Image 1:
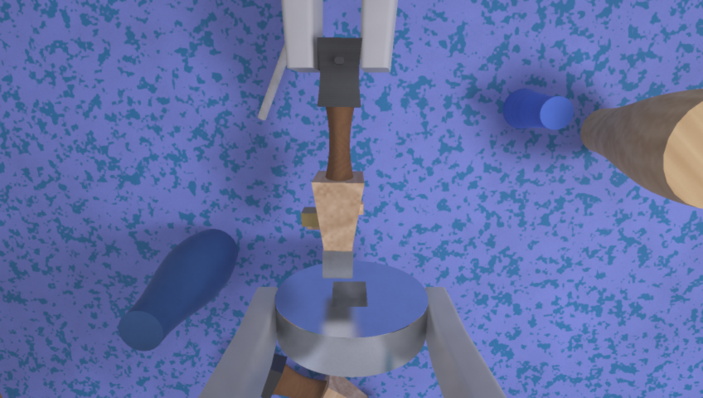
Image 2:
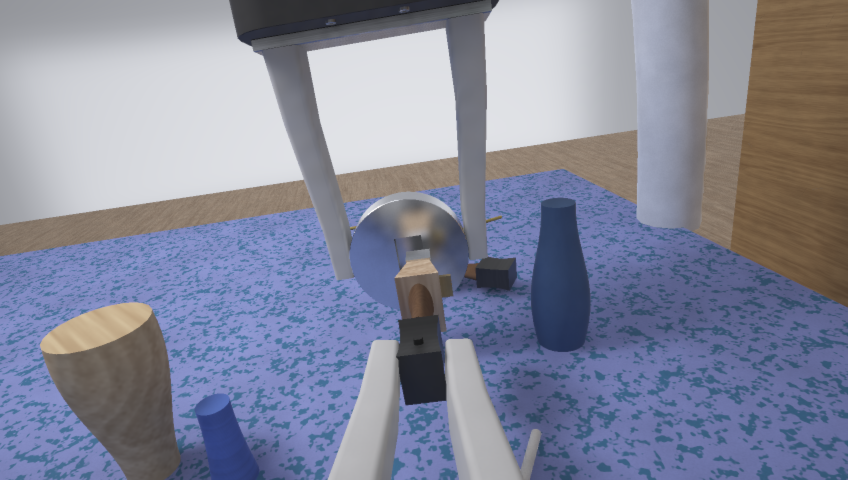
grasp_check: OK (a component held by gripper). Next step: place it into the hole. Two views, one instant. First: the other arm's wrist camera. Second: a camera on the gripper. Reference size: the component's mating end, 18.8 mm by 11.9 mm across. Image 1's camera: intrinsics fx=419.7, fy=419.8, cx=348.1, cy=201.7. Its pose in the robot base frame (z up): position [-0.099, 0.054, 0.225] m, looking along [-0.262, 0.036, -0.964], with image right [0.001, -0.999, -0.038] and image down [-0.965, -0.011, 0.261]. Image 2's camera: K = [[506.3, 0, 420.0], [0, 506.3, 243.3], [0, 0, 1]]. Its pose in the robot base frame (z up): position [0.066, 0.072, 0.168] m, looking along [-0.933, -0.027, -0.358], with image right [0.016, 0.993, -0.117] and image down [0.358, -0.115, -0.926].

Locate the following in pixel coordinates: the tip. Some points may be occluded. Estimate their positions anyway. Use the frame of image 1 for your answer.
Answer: [338, 269]
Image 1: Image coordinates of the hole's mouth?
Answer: [349, 293]
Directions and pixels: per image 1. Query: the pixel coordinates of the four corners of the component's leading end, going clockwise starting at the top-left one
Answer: [326, 262], [352, 262], [351, 278], [323, 278]
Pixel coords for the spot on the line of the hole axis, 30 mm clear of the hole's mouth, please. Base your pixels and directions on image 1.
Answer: [349, 225]
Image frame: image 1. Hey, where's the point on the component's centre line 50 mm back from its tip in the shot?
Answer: [339, 148]
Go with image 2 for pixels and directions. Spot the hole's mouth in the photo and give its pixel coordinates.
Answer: [410, 255]
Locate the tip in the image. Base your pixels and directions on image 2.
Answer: [420, 266]
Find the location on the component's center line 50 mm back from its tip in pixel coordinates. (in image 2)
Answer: [421, 318]
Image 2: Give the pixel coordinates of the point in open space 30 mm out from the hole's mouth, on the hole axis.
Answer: [410, 278]
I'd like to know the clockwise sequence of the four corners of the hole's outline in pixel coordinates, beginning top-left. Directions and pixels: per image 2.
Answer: [393, 239], [420, 234], [427, 272], [400, 276]
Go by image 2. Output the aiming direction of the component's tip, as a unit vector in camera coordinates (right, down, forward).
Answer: [-0.01, -0.41, 0.91]
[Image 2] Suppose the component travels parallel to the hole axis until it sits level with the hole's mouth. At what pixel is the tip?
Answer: [420, 259]
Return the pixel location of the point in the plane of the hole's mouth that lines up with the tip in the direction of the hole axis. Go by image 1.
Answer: [338, 289]
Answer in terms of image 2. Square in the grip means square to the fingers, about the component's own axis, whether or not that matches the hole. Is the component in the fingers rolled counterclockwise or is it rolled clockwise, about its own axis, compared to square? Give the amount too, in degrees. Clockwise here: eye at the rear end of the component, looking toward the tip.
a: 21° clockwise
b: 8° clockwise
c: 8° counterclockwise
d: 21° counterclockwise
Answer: c
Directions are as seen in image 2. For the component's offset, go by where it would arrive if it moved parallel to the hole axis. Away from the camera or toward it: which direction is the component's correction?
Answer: Toward the camera.
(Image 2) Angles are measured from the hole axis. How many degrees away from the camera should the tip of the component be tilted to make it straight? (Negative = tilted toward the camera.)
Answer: 5°
